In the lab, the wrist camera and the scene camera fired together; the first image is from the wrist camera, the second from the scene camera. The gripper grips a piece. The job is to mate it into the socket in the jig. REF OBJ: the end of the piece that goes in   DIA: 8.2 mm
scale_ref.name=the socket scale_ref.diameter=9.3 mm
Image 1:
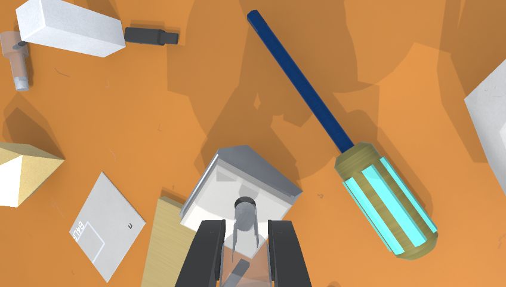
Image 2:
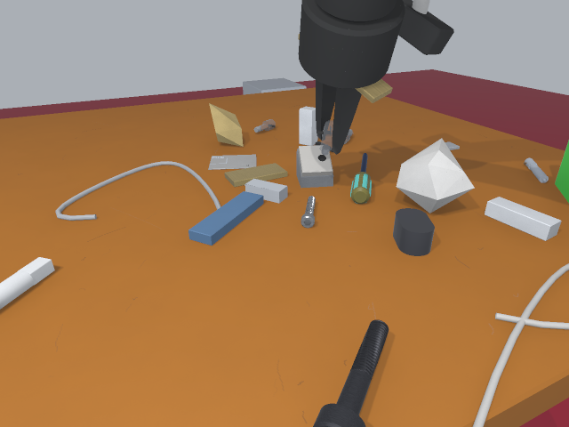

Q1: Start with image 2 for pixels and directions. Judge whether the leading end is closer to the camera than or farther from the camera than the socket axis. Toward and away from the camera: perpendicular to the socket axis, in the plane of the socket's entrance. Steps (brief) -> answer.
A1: Image 2: leading end at (324, 152), socket at (322, 157)
Image 1: leading end at (244, 210), socket at (245, 205)
Let g be the gap along the axis, d the offset away from image 2's camera, and s the offset to the right in image 2
s ≈ 1.8 mm
In image 2 it looks 6.2 mm out along the axis: 0.64 g + 0.77 d = 6.2
In image 1 it looks 1.8 mm out along the axis: 0.53 g - 0.61 d - 0.59 s = 1.8
Solving: g = 7.5 mm, d = 1.8 mm
=> farther

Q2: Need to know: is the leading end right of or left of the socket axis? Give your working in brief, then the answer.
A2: Leading end at (324, 152), socket at (322, 157)
Gap along the axis ≈ 7.5 mm
Pushed straight in, it lands at (323, 156)
Its miss has a component of 1.6 px right
Scale that way ≈ 0.9 px/mm
Offset = 1.6 / 0.9 = 1.8 mm
=> right
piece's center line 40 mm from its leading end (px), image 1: (245, 280)
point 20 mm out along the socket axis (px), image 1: (244, 234)
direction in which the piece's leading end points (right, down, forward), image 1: [-0.03, -0.32, 0.95]
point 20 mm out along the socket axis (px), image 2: (324, 146)
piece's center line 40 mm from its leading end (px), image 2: (331, 127)
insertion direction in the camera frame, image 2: [-0.06, 0.52, 0.85]
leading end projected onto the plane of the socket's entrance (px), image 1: (245, 200)

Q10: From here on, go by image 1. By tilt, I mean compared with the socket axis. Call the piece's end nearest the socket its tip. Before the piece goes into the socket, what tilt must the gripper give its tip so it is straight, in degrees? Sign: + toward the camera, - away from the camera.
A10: +3°
